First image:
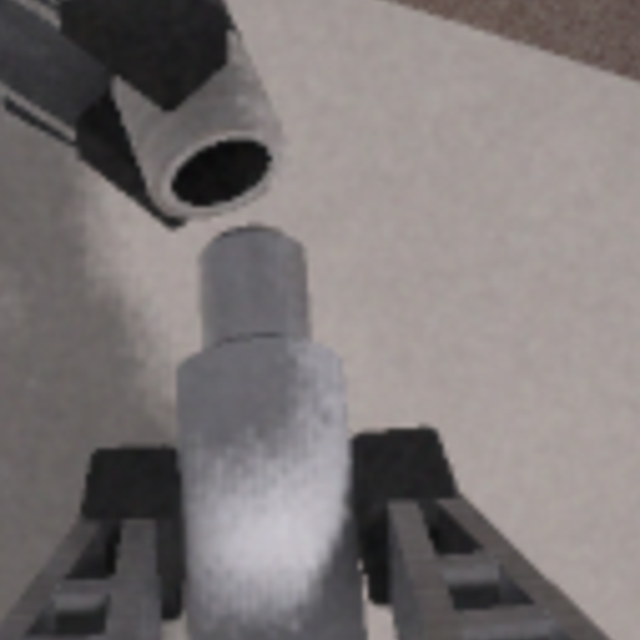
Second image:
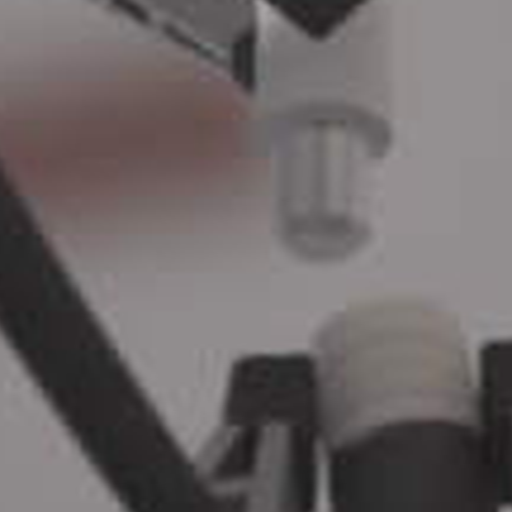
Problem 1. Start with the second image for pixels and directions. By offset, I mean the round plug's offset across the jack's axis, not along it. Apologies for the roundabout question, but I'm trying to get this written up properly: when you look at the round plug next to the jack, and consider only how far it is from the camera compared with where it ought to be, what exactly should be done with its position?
Move it farther from the camera

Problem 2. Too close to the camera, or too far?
Too close.

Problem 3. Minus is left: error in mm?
-5.7 mm

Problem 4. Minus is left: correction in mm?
5.7 mm

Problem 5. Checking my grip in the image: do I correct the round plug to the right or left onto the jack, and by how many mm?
Right, 5.7 mm

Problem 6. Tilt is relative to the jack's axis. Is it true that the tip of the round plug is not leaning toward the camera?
Yes

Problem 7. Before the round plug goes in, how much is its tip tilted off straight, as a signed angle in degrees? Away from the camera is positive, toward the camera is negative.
+15°

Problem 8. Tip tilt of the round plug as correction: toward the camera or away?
As correction, the tip should be tilted 15° toward the camera.

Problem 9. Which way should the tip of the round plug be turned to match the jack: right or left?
Right
